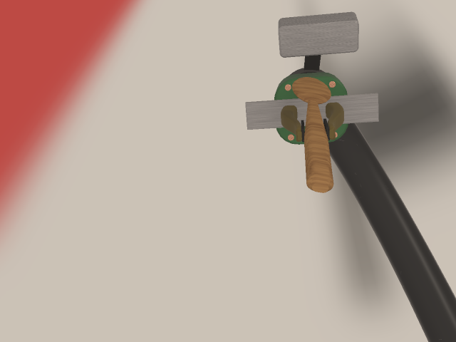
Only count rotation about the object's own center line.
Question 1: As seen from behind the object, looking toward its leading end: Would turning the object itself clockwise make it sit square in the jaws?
yes
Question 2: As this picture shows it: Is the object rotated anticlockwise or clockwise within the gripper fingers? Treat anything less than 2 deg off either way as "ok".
clockwise
